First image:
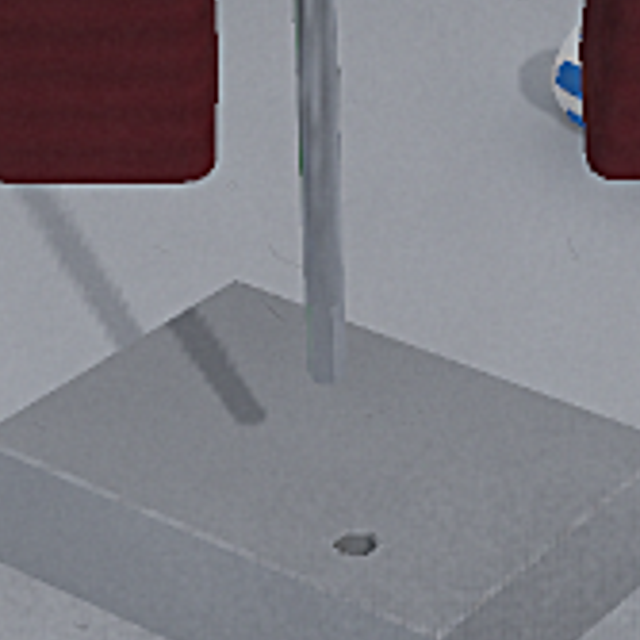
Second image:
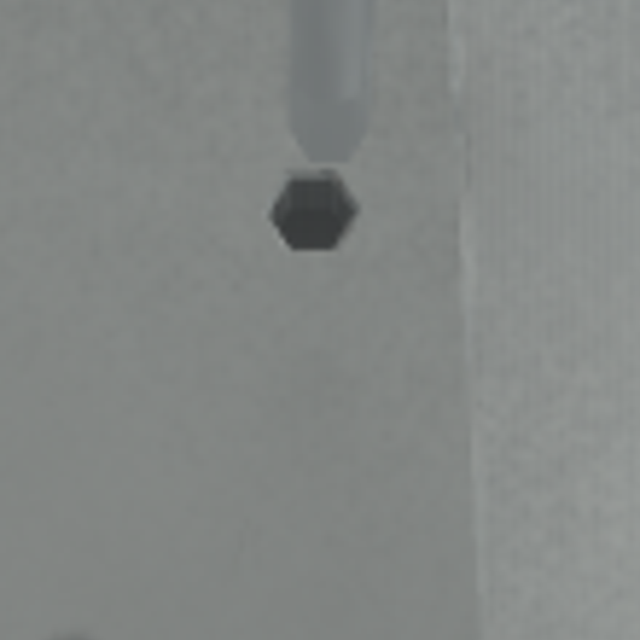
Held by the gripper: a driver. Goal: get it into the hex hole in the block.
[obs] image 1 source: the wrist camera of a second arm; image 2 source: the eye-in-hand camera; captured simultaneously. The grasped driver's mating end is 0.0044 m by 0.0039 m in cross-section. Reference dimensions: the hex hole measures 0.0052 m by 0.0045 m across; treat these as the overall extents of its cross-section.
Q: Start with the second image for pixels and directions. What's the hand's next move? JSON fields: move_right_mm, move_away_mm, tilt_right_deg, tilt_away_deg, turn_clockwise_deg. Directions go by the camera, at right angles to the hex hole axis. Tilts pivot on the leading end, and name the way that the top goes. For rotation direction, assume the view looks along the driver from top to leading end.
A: {"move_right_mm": -0.9, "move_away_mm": 3.4, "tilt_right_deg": 0, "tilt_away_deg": 2, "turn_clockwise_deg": -1}

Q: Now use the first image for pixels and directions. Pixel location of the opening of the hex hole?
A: [355, 542]

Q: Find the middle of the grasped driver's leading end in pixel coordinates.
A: [327, 377]

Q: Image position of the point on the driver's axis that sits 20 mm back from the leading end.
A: [321, 215]

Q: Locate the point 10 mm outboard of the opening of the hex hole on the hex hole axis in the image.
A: [355, 468]

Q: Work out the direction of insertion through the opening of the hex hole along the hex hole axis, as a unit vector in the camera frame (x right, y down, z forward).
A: [0.00, 0.85, 0.53]

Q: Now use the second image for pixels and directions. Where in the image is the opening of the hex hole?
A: [311, 211]

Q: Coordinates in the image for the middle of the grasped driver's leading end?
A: [329, 130]

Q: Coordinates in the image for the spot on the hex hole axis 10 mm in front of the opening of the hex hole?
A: [312, 148]

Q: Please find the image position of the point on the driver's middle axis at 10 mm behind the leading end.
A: [331, 63]

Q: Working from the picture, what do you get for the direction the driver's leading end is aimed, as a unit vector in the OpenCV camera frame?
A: [0.00, 0.49, 0.87]

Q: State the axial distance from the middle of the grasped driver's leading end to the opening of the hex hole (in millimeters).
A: 21.2

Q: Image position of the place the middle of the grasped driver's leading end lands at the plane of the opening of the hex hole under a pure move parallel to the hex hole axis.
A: [325, 266]

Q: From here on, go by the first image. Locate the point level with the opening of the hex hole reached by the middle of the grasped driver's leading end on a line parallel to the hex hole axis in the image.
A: [327, 535]
